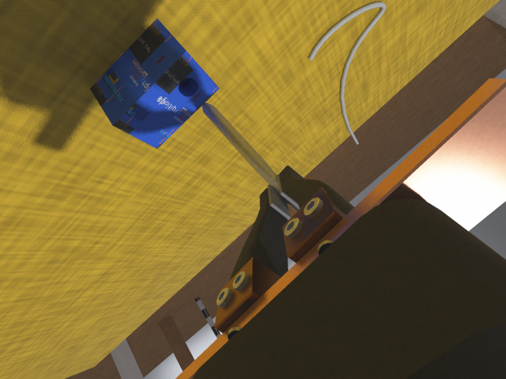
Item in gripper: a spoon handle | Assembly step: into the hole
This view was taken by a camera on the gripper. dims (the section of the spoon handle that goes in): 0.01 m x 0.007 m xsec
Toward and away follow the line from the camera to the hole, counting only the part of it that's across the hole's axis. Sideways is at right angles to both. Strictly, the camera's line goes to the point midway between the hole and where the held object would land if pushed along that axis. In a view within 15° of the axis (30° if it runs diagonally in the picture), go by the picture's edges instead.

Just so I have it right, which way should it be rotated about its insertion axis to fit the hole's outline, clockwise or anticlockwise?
Clockwise
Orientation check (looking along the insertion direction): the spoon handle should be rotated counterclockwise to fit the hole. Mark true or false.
False
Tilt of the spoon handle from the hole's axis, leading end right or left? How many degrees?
Left, 2°
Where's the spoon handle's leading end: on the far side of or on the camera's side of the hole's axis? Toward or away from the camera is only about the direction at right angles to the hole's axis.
Far side
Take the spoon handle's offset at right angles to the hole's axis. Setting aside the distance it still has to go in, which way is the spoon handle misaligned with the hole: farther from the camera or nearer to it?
Farther
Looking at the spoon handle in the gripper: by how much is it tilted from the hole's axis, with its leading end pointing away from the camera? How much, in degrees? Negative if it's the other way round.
1
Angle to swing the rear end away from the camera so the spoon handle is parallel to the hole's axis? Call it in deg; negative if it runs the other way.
1
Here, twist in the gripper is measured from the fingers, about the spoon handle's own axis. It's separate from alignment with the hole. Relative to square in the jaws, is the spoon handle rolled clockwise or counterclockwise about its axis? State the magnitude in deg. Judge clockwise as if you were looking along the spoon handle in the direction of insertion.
0°
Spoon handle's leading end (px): [205, 106]
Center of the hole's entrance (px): [188, 87]
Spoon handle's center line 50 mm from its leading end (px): [253, 157]
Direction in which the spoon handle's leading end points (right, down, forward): [-0.59, -0.69, 0.42]
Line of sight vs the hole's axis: 46°
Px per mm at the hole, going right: 1.6
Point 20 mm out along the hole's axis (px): [205, 107]
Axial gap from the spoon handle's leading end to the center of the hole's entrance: 11.7 mm
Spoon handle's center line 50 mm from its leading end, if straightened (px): [251, 160]
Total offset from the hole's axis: 9.3 mm
